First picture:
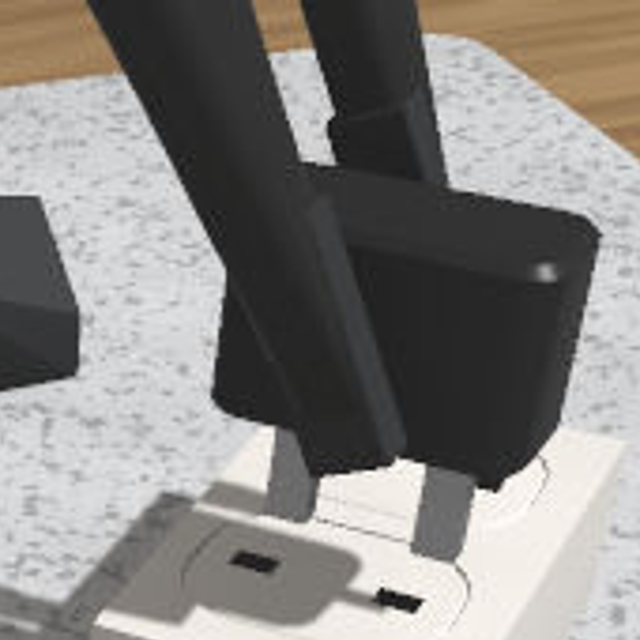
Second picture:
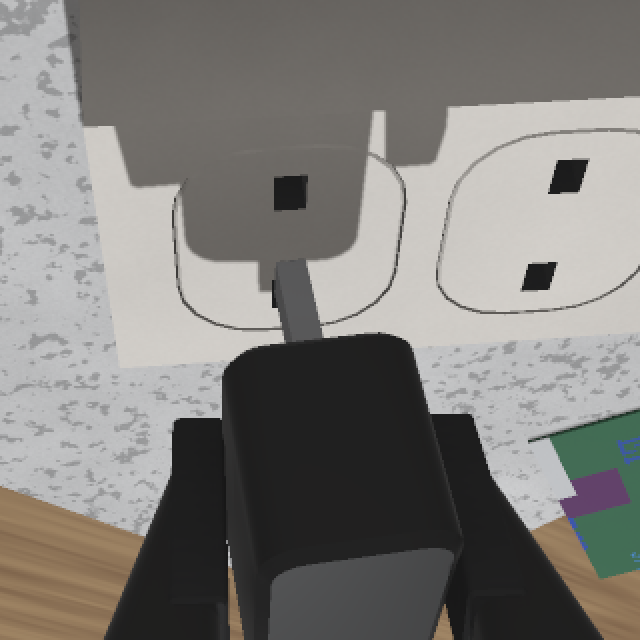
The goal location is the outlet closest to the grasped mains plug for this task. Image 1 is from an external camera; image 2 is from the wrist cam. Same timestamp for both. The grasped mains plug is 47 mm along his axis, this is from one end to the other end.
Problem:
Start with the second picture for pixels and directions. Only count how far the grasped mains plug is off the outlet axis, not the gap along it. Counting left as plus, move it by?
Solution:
-1.7 mm

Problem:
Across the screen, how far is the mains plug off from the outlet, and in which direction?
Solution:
1.7 mm to the left

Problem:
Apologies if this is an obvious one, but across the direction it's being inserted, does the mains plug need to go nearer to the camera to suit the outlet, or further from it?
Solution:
nearer

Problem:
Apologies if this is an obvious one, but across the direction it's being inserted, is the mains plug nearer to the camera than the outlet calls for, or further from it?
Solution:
further

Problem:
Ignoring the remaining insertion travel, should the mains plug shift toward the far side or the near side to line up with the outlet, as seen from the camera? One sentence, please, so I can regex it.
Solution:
It should shift toward the near side.

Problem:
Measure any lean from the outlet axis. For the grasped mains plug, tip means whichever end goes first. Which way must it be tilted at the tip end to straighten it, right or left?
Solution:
right

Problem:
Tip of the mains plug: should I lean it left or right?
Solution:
Right.

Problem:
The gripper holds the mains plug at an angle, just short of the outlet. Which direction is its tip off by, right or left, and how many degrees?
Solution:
Left, 4 degrees
